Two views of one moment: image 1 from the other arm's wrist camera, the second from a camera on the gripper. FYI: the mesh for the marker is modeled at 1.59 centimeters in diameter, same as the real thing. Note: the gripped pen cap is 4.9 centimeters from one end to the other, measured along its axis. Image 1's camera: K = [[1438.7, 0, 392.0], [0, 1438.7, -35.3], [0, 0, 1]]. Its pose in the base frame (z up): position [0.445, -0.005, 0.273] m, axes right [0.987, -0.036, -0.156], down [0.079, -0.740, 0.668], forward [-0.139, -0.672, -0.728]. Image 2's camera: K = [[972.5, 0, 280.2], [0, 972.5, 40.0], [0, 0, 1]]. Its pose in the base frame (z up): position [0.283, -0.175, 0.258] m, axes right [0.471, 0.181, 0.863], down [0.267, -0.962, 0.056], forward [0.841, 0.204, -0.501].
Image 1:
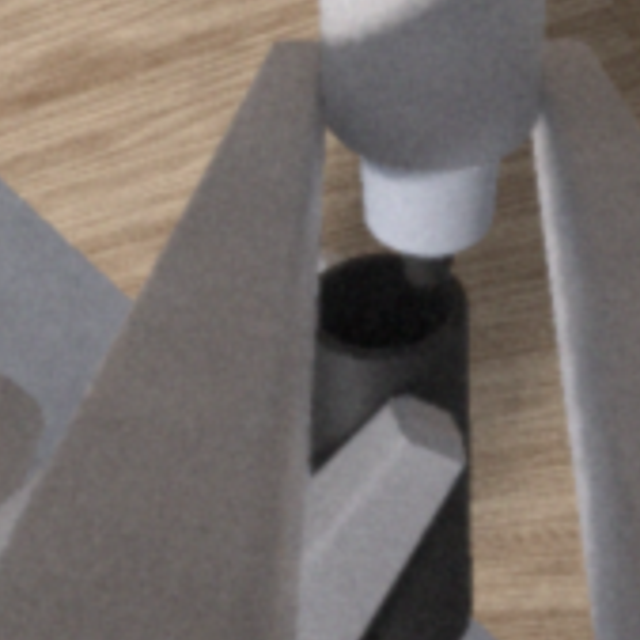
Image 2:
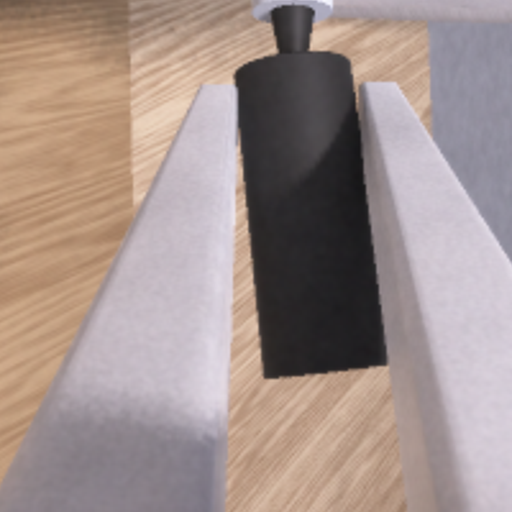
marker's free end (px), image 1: (427, 276)
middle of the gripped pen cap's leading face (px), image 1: (382, 302)
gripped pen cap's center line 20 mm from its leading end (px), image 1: (388, 435)
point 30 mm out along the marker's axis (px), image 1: (425, 458)
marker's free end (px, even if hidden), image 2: (293, 62)
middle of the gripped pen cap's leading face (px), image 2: (292, 68)
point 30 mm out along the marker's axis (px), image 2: (297, 236)
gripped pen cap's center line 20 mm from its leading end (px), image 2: (306, 186)
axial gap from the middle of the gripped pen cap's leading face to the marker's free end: 0.0026 m
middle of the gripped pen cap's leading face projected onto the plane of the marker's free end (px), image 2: (291, 53)
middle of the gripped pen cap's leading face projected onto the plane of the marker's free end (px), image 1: (382, 285)
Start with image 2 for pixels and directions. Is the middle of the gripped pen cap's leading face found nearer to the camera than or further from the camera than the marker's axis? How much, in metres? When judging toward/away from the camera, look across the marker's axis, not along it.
0.0054 m nearer
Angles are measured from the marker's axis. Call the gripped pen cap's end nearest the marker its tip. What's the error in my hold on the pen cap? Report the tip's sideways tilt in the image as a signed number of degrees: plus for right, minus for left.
-5°
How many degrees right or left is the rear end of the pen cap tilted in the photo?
5° right.
